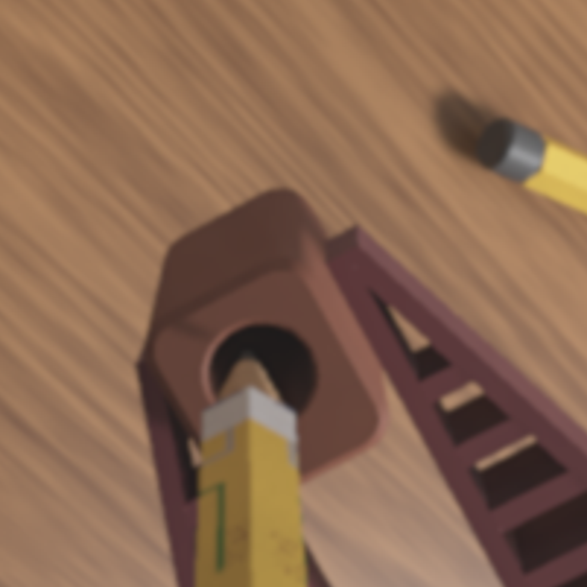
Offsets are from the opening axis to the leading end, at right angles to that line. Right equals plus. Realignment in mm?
2 mm

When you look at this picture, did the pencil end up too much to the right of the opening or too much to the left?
left

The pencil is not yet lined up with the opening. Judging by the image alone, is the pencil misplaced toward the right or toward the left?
Toward the left

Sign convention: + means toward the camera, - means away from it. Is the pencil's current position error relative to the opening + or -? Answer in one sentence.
The error is +.

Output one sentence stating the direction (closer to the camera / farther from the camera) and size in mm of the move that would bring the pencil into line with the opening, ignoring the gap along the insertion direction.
Move it 3 mm farther from the camera.

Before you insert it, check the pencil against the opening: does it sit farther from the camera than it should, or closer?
Closer

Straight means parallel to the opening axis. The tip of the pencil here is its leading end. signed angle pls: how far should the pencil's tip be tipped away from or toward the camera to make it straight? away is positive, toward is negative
+3°

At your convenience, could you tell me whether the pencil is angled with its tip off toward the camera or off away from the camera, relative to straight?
Toward
